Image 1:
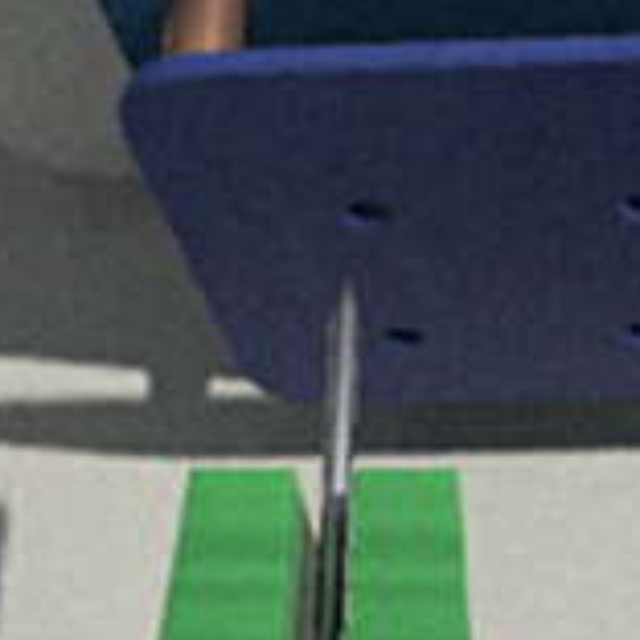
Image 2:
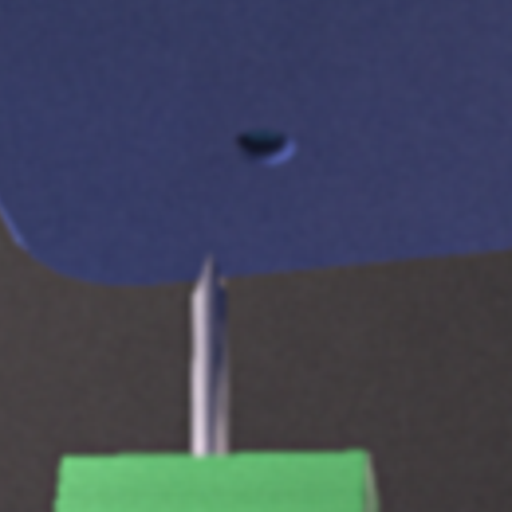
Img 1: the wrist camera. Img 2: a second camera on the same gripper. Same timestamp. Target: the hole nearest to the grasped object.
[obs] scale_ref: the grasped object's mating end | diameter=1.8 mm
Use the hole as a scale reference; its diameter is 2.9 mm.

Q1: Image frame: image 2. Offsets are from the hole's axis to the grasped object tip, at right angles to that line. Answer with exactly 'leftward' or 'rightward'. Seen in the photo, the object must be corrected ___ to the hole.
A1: rightward
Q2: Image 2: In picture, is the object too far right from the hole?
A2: No
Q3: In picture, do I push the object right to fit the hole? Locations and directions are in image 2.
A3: Yes
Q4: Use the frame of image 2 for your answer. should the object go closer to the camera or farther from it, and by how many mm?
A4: closer to the camera, 1.3 mm
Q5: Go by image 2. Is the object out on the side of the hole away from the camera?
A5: Yes
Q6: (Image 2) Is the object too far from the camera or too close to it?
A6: Too far from the camera, by 1.3 mm.
